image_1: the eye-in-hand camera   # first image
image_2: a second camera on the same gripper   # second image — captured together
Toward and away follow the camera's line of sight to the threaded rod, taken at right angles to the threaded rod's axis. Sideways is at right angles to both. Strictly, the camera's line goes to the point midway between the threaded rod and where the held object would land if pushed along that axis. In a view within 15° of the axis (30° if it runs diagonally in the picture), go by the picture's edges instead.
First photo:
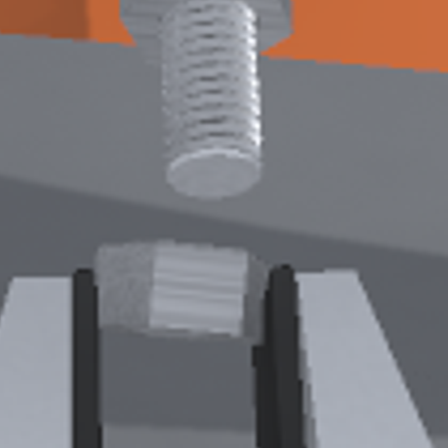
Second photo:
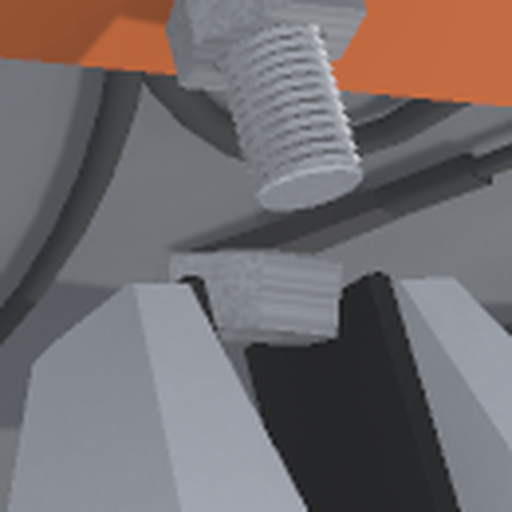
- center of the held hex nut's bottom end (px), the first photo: [185, 253]
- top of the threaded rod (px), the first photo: [214, 176]
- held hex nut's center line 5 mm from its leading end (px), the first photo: [178, 332]
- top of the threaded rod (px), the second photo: [309, 190]
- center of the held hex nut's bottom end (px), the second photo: [244, 261]
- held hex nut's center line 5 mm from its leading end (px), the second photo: [238, 334]
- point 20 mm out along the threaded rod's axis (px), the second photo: [394, 490]
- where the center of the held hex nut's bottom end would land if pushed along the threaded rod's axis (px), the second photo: [235, 228]
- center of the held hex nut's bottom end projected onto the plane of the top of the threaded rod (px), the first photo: [183, 217]
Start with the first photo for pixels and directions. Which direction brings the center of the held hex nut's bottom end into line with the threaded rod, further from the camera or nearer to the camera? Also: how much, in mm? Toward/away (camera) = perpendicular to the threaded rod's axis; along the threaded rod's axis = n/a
nearer, 5.1 mm
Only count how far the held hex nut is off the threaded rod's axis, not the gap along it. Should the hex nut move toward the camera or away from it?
toward
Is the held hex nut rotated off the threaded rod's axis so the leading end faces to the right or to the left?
right
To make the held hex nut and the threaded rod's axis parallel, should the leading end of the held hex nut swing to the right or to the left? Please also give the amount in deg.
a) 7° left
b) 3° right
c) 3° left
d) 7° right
a
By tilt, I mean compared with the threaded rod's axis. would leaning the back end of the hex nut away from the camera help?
no
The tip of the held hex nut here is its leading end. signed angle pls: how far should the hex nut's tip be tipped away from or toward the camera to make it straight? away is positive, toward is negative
+18°
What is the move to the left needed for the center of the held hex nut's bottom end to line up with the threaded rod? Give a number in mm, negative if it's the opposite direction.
-2.0
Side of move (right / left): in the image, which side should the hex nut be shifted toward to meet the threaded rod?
Right
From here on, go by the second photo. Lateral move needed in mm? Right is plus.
4.4 mm
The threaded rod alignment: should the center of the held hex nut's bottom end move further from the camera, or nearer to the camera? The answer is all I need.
nearer
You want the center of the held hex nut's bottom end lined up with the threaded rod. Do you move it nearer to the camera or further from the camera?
nearer
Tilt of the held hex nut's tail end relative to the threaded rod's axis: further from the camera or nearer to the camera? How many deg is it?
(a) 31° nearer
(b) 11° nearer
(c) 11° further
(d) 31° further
c
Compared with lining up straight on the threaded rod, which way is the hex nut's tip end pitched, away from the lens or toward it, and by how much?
Toward the lens, 11°
